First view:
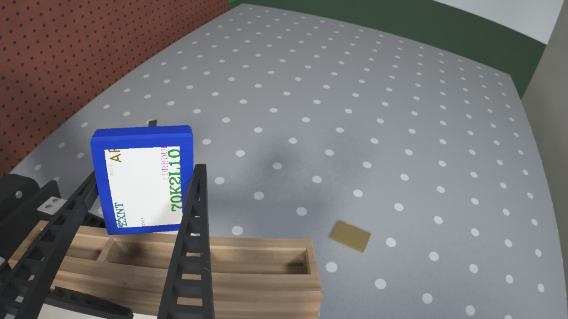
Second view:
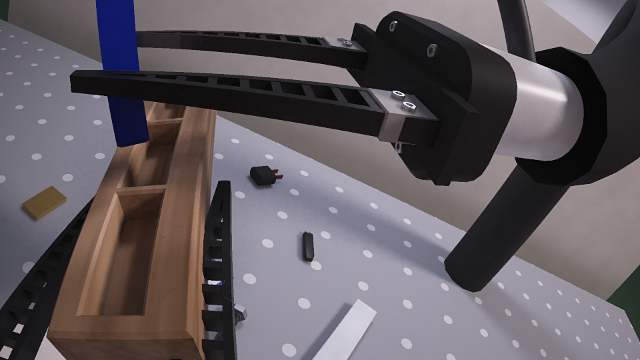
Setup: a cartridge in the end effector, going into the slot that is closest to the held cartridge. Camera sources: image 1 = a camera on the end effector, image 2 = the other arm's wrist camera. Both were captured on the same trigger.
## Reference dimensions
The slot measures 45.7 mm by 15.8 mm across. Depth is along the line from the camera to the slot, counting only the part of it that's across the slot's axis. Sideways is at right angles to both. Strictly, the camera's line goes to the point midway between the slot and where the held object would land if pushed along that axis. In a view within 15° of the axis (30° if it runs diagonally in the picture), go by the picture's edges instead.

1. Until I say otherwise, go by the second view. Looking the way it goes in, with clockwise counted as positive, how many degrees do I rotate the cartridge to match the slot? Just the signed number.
+17.1
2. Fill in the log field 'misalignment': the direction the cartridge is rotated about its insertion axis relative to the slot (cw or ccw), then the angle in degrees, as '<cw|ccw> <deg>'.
ccw 17.1
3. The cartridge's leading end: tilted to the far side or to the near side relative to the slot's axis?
Near side
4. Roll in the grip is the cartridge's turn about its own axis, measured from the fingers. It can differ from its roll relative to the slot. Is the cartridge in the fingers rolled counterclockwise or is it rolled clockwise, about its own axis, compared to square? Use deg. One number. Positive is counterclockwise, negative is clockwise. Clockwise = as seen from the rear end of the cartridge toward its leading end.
17.2
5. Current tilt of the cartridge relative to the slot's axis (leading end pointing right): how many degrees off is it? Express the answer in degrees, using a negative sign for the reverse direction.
-1.2
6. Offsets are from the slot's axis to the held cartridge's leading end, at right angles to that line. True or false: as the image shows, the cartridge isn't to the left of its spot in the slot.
False
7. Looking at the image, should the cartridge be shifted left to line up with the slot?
No
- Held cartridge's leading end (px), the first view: (151, 226)
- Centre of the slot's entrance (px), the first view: (151, 254)
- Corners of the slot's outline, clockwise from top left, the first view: (114, 239), (200, 246), (195, 269), (102, 260)
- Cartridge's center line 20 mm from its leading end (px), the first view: (146, 190)
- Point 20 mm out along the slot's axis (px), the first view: (143, 220)
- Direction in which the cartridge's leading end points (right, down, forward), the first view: [-0.12, 0.89, 0.44]
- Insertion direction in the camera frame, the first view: [-0.06, 0.90, 0.44]
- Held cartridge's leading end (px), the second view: (131, 124)
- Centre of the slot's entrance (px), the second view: (153, 149)
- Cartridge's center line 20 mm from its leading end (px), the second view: (123, 71)
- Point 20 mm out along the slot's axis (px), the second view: (144, 100)
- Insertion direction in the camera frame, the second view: [-0.06, 0.82, 0.58]
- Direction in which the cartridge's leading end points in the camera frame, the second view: [-0.05, 0.85, 0.52]
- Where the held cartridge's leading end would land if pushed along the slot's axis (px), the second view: (137, 150)
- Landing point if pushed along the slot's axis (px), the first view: (155, 244)
